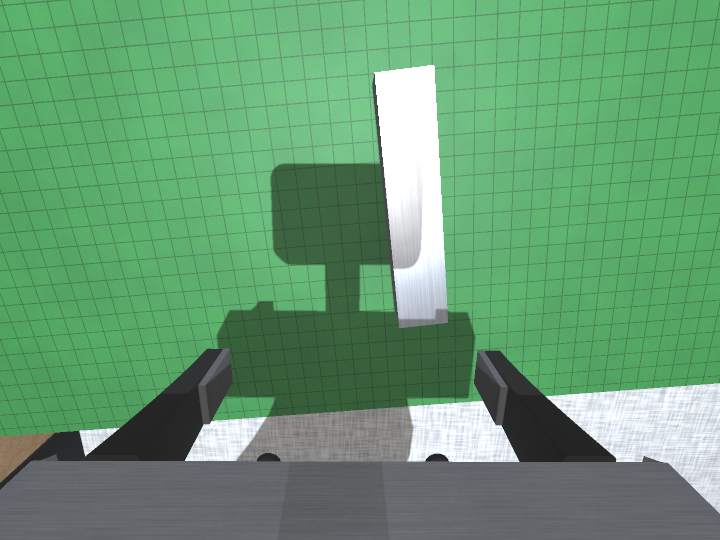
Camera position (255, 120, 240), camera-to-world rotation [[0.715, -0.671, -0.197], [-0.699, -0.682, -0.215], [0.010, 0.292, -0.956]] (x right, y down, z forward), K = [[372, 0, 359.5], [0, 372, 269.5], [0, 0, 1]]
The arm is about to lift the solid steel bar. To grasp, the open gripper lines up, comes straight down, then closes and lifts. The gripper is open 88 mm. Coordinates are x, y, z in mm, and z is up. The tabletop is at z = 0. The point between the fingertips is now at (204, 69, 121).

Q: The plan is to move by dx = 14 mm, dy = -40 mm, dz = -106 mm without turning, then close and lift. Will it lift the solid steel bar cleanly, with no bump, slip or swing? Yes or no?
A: No
